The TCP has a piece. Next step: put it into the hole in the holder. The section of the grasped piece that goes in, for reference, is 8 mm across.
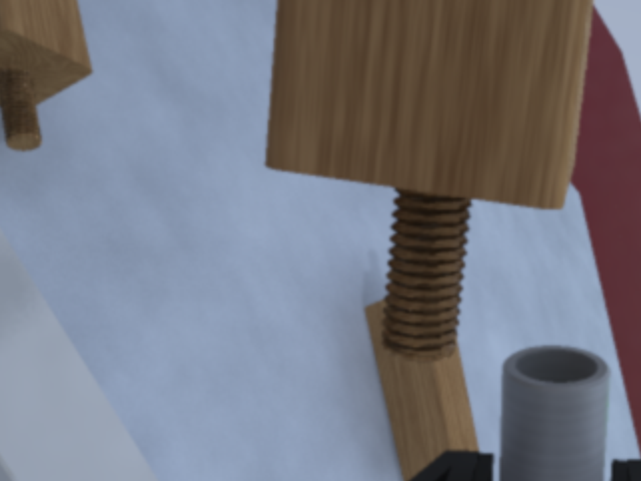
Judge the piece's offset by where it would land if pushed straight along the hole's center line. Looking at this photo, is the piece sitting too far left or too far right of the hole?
It's sitting too far left.

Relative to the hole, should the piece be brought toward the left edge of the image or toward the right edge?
It should be brought toward the right edge.

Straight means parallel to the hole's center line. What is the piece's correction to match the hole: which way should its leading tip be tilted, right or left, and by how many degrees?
Right, 6 degrees

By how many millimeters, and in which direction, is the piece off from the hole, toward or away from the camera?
7 mm toward the camera

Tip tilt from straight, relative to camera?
2° toward the camera.

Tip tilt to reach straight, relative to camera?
2° away from the camera.
